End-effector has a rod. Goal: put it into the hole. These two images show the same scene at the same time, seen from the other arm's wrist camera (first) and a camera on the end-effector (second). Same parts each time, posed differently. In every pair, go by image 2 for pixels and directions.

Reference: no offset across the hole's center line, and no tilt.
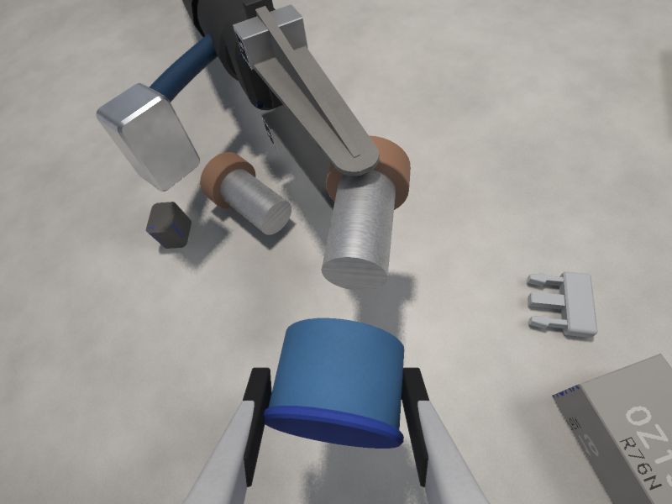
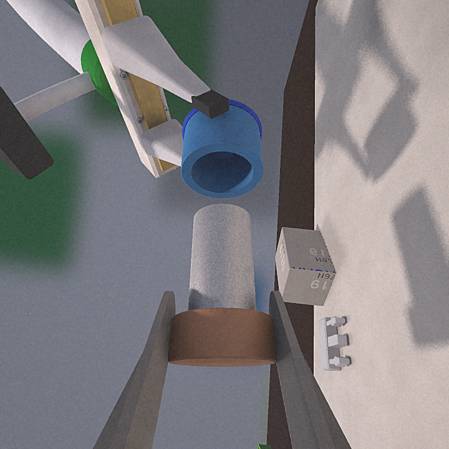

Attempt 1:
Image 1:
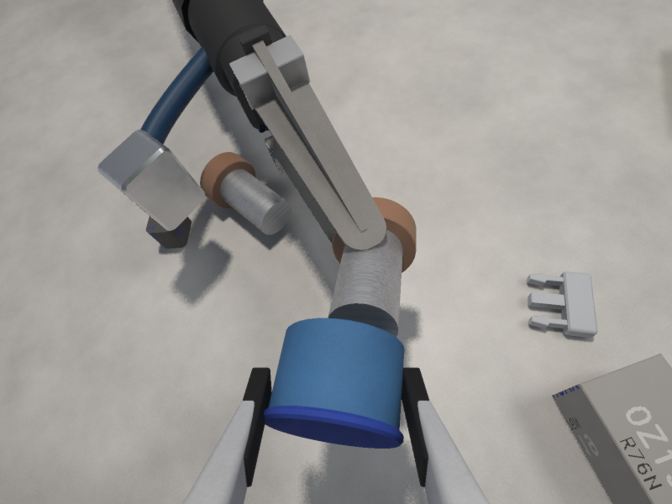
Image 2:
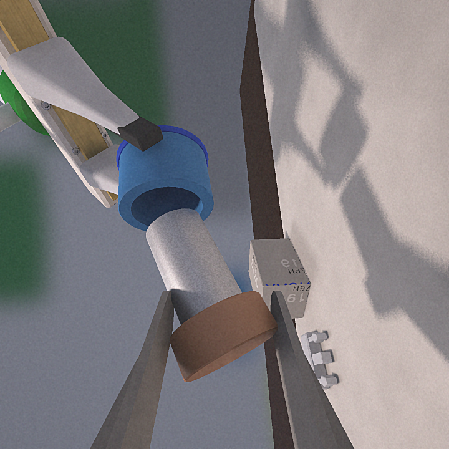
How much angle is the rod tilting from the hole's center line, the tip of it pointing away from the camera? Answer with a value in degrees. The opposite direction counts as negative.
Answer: 3
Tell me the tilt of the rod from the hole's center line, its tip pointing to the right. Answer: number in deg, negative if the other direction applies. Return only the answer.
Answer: -17
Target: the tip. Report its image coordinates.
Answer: (174, 228)
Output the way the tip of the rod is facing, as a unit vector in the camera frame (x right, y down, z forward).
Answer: [-0.45, -0.76, 0.48]

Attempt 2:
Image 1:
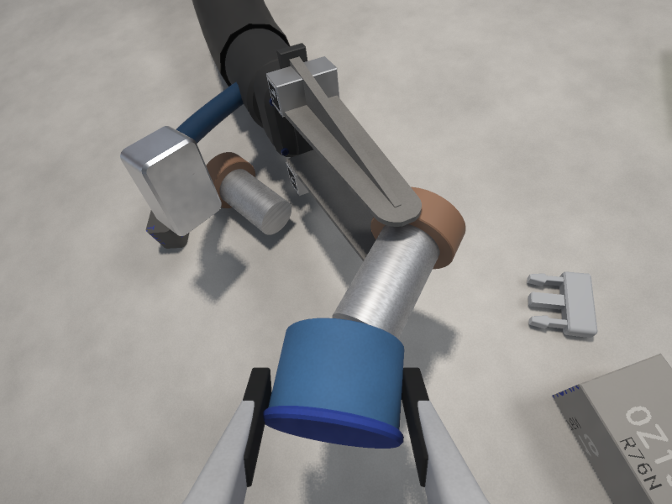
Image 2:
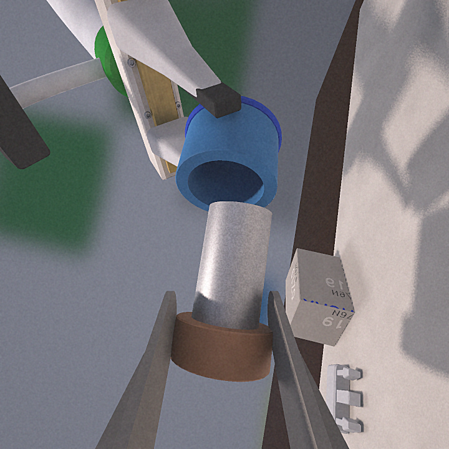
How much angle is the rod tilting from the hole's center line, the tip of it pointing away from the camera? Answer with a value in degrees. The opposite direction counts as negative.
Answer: -21
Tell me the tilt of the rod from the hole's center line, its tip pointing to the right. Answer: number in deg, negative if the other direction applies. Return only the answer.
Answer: 1
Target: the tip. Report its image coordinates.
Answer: (240, 210)
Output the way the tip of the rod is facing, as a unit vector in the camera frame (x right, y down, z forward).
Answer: [0.15, -0.97, 0.18]

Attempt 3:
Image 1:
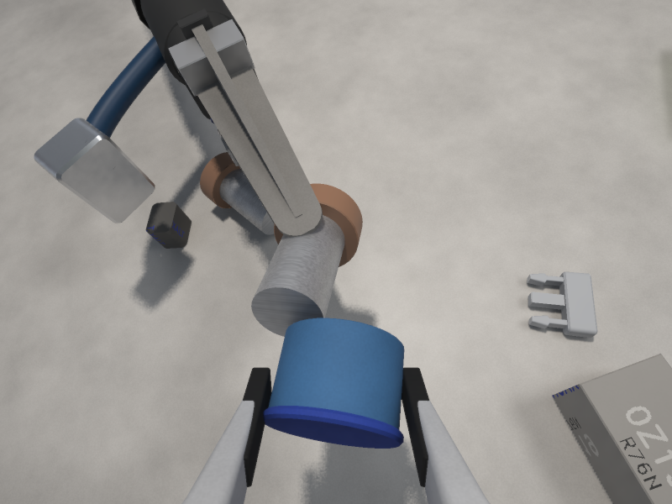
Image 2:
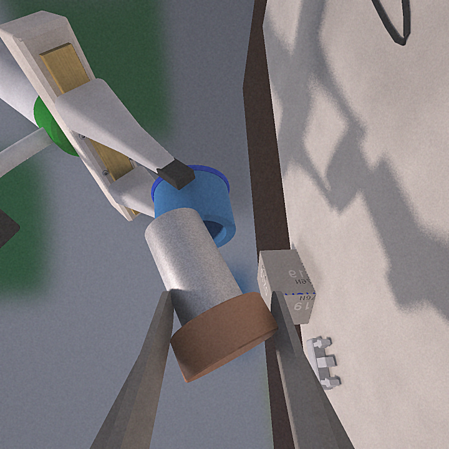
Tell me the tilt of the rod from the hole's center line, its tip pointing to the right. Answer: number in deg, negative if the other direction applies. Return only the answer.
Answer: -18
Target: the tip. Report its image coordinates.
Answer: (173, 227)
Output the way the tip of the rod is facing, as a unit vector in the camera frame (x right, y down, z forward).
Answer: [-0.45, -0.77, 0.45]
